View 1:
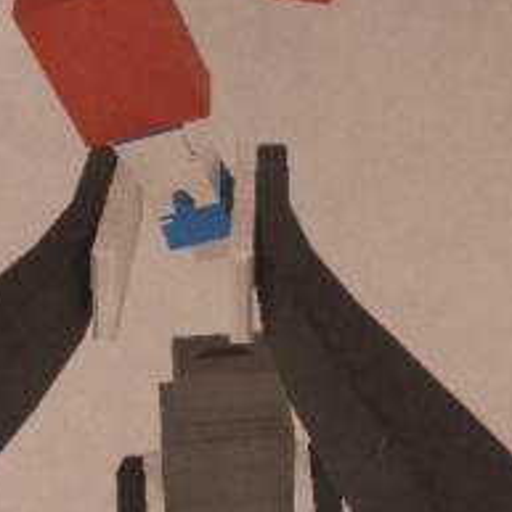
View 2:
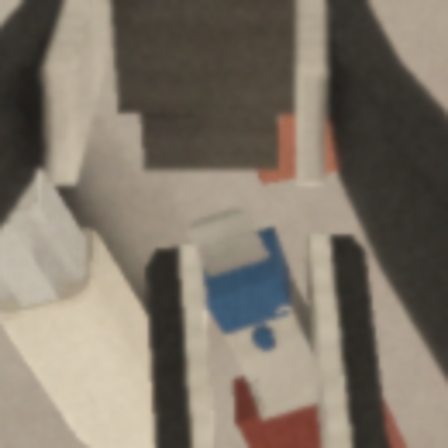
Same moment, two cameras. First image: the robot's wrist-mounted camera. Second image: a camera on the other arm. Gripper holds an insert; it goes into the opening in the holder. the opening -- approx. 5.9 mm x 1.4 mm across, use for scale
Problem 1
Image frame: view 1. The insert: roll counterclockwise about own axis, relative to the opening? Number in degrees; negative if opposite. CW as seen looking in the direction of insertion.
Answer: -6

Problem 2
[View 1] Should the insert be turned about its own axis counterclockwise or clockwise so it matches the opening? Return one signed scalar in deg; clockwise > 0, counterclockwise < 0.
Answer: -6

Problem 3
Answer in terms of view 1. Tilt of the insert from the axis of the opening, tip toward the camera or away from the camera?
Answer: Away

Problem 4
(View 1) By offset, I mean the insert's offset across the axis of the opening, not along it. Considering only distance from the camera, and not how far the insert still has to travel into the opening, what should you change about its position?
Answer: Move it closer to the camera

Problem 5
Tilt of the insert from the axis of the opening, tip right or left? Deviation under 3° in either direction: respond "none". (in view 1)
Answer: Right

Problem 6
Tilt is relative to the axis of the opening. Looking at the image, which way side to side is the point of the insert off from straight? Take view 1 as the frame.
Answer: Right
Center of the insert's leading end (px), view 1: (223, 253)
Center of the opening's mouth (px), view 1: (224, 351)
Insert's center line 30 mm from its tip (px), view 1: (111, 40)
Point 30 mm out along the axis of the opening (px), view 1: (222, 114)
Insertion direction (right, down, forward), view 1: [-0.02, 0.85, 0.53]
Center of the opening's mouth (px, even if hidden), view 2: (213, 145)
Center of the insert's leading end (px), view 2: (215, 217)
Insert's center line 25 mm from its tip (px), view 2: (312, 413)
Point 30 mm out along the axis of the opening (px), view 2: (221, 379)
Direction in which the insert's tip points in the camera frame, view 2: [-0.33, -0.81, -0.49]
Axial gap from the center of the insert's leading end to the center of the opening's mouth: 11.2 mm
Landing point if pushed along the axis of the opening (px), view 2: (212, 124)
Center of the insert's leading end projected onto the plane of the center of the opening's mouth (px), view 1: (224, 335)

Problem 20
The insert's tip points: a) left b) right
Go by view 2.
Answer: a
